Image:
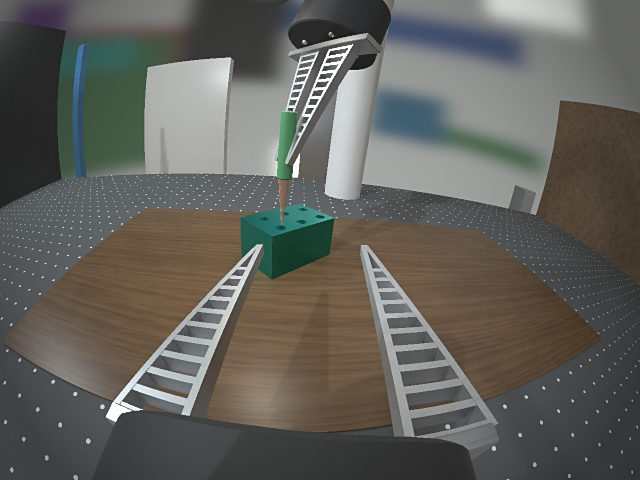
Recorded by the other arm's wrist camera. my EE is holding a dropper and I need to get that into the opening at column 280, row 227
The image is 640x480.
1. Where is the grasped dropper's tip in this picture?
(282, 224)

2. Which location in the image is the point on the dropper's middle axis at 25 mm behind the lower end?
(283, 196)

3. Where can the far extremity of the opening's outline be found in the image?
(280, 225)

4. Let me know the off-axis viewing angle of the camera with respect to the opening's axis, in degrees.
66.8°

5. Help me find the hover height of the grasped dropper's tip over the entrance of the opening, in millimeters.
8.6 mm

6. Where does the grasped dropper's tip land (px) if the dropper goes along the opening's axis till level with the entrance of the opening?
(281, 233)

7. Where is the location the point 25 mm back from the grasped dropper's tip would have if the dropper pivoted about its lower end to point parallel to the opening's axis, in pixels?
(283, 196)

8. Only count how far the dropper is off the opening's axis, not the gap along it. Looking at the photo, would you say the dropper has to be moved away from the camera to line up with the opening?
Yes

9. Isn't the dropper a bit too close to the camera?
Yes
